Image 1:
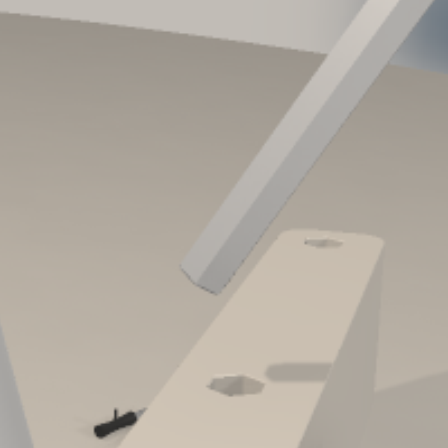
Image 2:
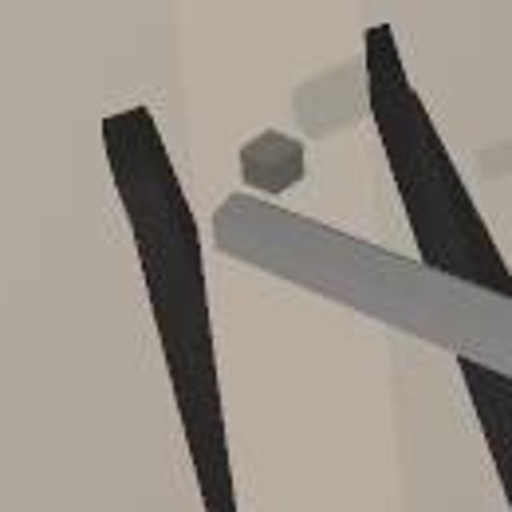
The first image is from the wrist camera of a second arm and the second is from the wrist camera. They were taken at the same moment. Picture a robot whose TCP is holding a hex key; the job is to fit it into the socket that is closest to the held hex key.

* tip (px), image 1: [200, 279]
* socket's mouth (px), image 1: [236, 384]
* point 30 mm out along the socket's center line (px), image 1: [243, 129]
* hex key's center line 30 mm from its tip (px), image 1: [354, 64]
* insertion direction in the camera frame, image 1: [-0.02, 0.93, 0.37]
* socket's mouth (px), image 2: [272, 163]
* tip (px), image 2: [234, 222]
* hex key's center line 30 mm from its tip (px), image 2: [446, 310]
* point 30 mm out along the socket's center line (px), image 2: [297, 296]
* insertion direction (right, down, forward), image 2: [-0.29, -0.44, 0.85]
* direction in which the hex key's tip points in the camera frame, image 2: [-0.76, -0.27, 0.59]
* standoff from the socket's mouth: 12.5 mm
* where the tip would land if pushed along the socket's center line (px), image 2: [228, 171]
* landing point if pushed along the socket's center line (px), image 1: [199, 380]
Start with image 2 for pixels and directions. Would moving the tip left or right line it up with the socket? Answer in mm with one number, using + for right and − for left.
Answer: 4.5
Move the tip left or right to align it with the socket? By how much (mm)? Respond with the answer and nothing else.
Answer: right, 4.5 mm
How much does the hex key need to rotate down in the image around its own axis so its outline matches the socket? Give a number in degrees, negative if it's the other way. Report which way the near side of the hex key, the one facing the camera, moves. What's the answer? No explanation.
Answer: 0
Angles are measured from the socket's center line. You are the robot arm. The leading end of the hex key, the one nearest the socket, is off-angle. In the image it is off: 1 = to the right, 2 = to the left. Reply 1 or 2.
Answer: 2
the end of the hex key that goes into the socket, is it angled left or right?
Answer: left
